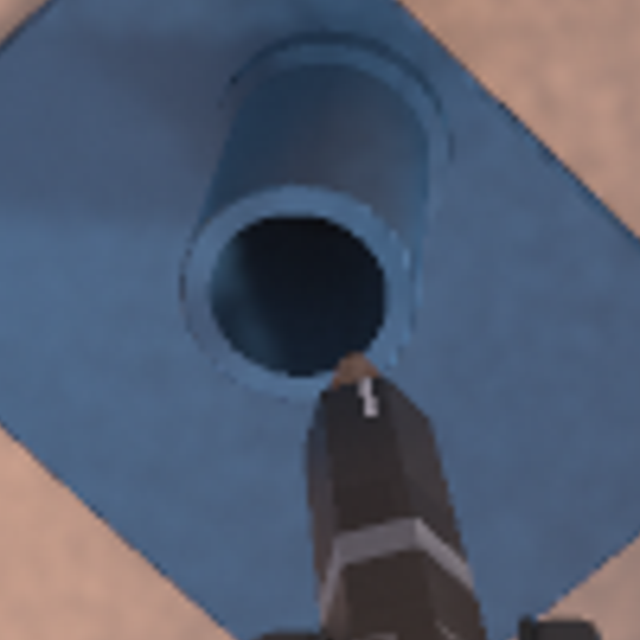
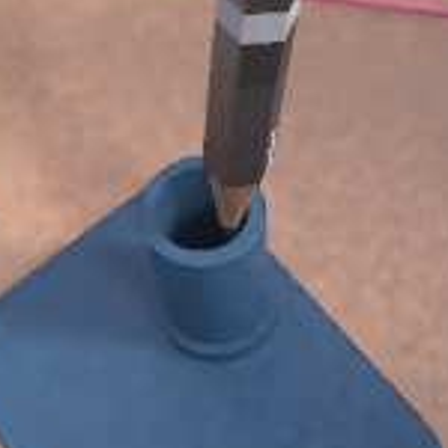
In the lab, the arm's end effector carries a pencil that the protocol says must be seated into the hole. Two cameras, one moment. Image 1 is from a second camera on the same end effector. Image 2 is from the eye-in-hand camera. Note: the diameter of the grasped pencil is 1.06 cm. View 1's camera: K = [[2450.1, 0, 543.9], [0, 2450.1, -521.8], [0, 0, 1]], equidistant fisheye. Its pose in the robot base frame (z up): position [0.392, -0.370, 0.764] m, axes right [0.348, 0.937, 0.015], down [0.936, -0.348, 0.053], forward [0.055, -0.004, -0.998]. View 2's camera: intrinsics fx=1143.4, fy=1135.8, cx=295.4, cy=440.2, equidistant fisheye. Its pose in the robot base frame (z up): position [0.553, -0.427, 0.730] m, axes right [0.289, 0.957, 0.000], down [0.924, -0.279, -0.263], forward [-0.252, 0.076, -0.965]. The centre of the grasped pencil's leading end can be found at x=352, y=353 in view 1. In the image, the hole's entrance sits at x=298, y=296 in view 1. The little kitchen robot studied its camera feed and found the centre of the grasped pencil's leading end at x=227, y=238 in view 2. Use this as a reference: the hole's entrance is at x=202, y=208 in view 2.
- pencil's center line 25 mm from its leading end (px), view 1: x=368, y=443
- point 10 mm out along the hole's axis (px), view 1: x=288, y=339
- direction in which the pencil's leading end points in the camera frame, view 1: [-0.13, 0.06, 0.99]
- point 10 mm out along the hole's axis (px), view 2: x=197, y=180
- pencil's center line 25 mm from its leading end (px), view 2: x=238, y=151
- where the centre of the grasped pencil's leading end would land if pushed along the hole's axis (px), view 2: x=227, y=238
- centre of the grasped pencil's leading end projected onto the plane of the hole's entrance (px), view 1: x=352, y=352
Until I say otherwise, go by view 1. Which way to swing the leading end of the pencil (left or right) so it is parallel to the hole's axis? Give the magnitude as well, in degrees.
5° right
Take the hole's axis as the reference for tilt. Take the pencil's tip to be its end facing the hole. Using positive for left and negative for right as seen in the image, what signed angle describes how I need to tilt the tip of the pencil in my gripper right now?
-5°
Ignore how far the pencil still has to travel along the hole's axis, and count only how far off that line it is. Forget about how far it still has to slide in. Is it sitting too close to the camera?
No
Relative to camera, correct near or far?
Near
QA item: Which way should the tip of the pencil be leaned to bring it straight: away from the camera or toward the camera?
The tip should be leaned 7° toward the camera.
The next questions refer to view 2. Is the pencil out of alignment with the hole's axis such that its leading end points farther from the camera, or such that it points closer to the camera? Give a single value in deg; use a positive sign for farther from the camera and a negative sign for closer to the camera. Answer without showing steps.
-5
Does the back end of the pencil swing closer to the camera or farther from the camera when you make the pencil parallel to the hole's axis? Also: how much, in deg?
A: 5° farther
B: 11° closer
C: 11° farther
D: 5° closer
D
